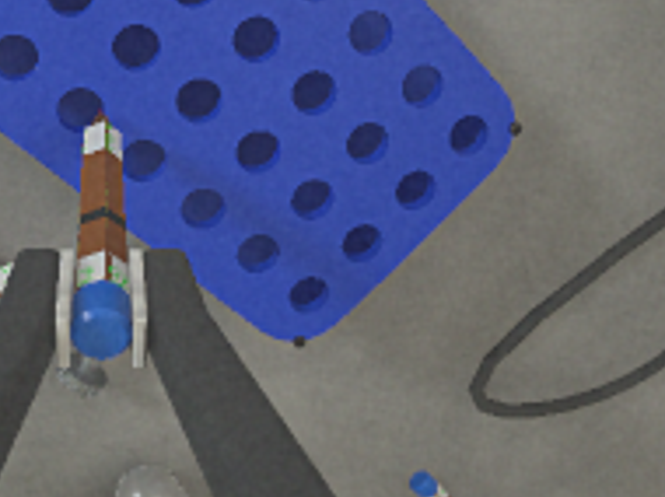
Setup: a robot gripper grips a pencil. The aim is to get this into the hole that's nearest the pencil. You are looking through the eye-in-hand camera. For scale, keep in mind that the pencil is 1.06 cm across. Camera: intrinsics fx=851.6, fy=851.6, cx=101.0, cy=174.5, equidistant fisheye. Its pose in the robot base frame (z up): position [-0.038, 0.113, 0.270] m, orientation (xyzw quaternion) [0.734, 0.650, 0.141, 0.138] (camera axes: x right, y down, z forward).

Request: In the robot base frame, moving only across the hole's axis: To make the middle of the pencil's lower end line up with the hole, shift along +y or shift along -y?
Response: -y
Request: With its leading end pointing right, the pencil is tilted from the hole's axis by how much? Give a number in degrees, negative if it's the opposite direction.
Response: 2
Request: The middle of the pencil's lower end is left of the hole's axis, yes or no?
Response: No
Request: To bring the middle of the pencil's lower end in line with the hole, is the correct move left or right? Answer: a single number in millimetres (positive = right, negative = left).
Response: -5.8
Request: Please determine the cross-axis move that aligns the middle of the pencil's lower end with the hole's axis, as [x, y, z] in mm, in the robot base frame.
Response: [-0.7, -5.8, 0.0]
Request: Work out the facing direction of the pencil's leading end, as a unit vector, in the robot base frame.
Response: [-0.03, 0.03, -1.00]
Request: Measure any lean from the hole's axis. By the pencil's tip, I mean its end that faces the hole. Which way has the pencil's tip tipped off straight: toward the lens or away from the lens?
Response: Toward the lens, by 2°.
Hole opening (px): (80, 110)
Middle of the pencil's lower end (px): (101, 112)
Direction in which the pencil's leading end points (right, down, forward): [0.00, -0.41, 0.91]
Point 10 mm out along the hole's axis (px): (80, 122)
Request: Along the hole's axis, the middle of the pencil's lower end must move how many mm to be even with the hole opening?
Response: Can't tell exactly from this far: probably 0 to 23 mm. A closer look would help.
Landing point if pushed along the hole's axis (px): (101, 110)
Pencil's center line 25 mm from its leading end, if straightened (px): (104, 144)
